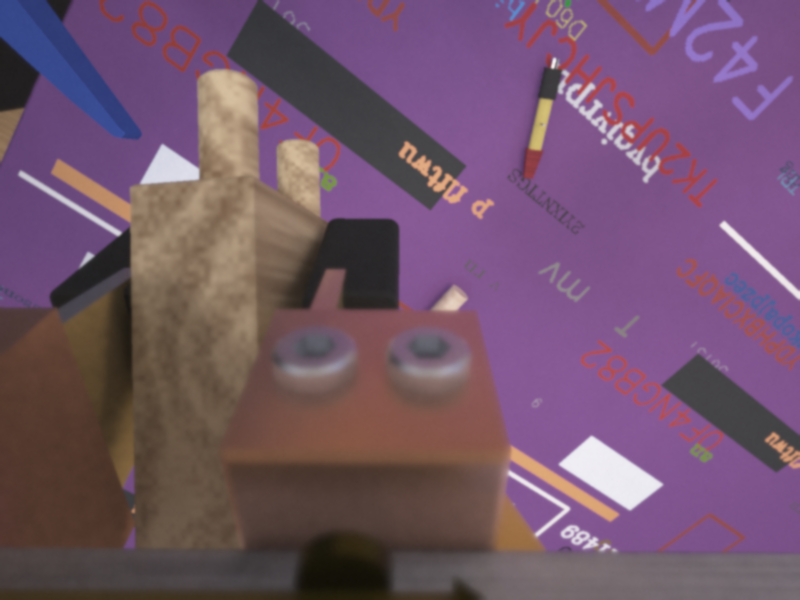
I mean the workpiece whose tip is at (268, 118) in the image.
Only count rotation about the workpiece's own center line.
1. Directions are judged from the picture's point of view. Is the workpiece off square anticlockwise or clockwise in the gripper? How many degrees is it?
9° anticlockwise
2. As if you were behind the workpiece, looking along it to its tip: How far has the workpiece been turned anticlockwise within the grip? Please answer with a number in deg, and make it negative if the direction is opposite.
9
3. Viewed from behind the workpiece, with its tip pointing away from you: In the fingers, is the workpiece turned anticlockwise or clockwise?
anticlockwise
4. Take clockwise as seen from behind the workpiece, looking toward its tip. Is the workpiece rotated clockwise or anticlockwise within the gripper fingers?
anticlockwise
